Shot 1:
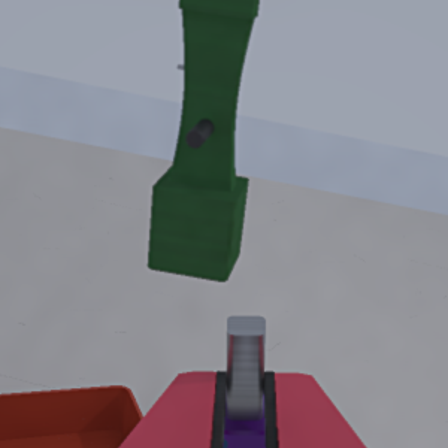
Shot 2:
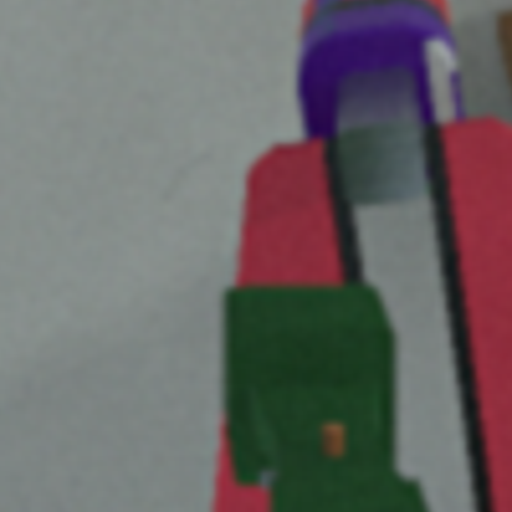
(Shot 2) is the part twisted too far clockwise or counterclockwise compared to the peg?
clockwise
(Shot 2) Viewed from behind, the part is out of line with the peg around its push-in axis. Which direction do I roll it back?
Counterclockwise
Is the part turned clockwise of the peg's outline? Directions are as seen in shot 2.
Yes.
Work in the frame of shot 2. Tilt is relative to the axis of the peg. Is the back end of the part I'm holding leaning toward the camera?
Yes.
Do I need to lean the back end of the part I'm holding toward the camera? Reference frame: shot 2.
No.
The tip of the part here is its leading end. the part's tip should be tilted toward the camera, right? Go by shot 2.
yes
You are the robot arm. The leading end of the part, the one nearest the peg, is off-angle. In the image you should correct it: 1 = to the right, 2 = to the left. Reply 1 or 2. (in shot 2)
1
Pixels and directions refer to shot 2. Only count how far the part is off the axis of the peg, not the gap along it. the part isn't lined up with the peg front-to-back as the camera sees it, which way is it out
back, away from the camera
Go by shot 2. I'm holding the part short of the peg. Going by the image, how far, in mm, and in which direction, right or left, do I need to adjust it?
7 mm, right
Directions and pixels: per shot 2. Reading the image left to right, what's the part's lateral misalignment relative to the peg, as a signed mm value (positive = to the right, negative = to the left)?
-7 mm
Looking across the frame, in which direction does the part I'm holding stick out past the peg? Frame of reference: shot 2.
To the left.
